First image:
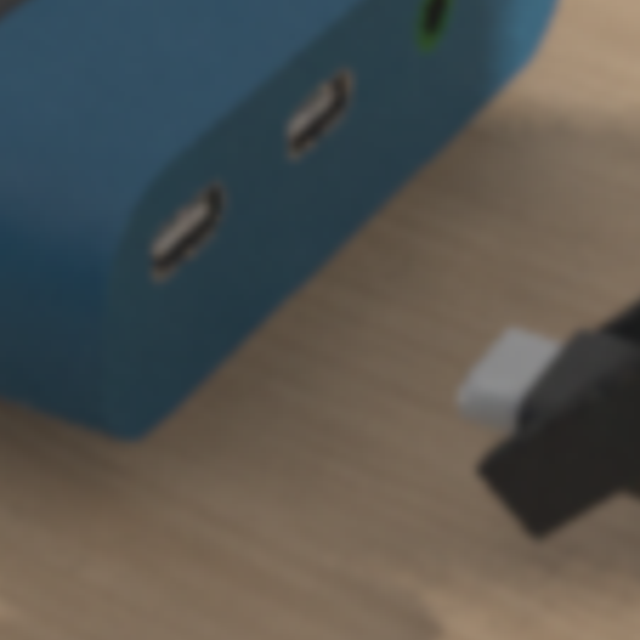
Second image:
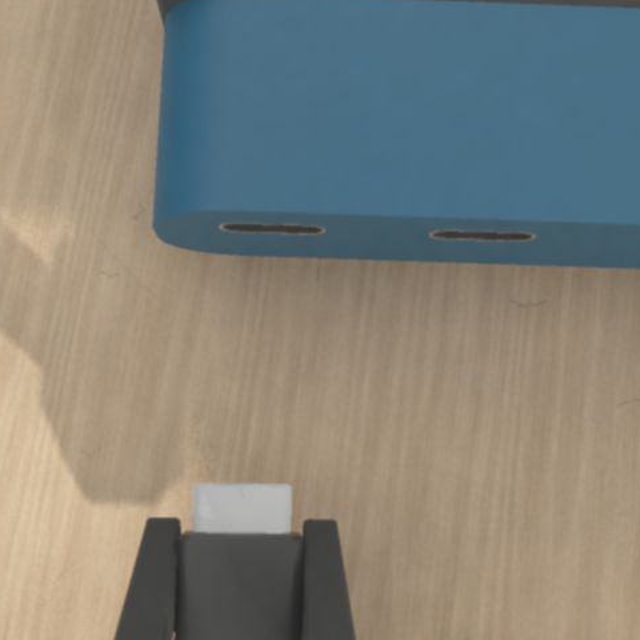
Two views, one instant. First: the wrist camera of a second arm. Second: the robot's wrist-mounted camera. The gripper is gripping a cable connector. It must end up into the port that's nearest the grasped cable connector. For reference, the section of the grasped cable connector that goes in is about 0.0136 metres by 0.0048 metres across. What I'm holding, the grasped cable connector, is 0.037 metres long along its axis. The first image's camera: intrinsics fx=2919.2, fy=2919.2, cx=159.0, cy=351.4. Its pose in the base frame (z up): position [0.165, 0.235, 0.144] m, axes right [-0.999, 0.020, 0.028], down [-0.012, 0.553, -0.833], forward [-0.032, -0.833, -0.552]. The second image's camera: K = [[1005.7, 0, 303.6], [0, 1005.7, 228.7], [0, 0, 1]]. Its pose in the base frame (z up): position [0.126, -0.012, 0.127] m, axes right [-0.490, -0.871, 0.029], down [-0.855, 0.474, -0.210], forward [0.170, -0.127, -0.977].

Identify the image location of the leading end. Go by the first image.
(485, 372)

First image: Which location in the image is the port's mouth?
(187, 231)

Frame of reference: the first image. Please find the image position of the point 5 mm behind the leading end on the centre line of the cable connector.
(531, 387)

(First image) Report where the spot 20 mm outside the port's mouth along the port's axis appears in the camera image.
(359, 285)

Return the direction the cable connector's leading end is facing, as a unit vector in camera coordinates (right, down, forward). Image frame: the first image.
[-0.87, -0.29, 0.39]

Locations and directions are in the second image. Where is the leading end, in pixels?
(242, 484)

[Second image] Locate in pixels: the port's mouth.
(272, 228)

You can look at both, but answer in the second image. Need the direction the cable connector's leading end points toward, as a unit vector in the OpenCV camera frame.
[0.01, -0.98, 0.21]

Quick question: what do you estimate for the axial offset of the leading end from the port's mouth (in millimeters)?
35.7

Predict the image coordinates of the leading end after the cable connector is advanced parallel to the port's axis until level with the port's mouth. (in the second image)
(252, 232)

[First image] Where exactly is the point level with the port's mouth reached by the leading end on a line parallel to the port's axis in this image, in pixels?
(173, 270)

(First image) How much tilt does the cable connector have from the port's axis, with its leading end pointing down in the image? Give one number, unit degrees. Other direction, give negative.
0.4

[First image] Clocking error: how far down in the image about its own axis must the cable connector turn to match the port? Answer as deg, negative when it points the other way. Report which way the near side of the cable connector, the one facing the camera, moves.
0.0

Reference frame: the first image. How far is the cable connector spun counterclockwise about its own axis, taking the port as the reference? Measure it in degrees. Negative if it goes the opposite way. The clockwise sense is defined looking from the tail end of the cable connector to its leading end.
0.0

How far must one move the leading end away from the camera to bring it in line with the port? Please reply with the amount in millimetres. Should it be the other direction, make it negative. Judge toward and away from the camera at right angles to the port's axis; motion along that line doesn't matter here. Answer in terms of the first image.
0.4

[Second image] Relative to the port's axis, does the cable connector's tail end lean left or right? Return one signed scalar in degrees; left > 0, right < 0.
-0.9

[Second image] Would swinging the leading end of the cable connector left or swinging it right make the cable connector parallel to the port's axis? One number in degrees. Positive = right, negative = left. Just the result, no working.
0.9
